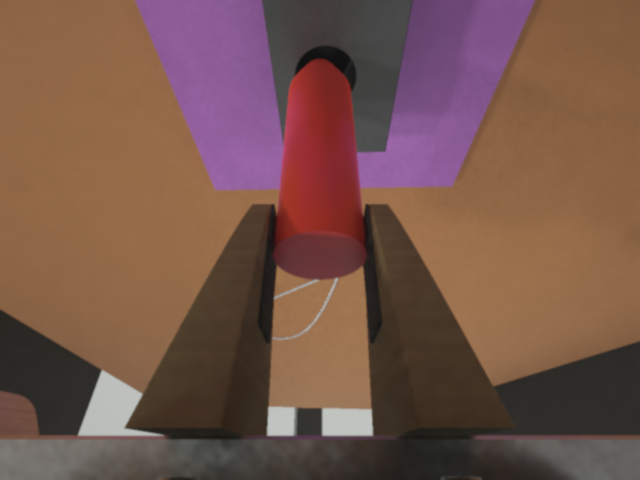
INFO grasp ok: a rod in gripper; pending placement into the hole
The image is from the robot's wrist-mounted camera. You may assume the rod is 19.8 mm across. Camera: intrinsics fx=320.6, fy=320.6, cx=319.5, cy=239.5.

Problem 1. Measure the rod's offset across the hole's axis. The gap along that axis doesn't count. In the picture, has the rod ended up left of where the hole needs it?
Yes

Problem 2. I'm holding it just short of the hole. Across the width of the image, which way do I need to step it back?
To the right.
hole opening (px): (325,78)
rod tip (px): (319,76)
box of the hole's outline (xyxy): [294, 45, 356, 106]
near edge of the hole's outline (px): (325,45)
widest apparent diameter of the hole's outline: 62 px
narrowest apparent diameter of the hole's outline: 60 px
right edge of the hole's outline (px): (356,78)
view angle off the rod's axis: 28°
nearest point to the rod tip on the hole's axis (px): (325,78)
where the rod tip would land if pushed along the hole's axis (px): (319,75)
